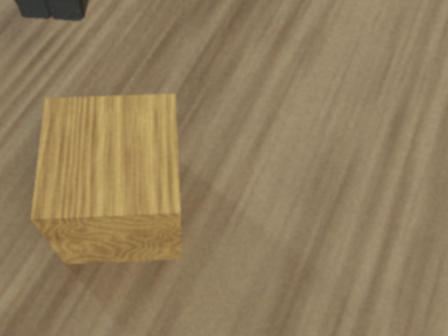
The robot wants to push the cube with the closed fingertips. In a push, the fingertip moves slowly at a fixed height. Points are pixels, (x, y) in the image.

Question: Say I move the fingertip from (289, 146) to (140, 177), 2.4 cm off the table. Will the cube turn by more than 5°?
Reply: No
